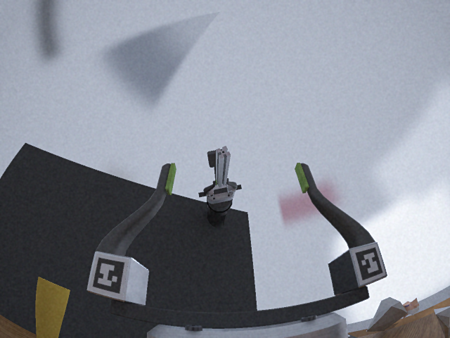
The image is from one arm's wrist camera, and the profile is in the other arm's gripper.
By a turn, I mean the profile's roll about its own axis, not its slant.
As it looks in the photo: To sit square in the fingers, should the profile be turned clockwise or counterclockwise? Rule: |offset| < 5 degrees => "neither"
Clockwise

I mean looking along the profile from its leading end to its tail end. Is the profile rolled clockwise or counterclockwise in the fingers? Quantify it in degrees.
12 degrees counterclockwise
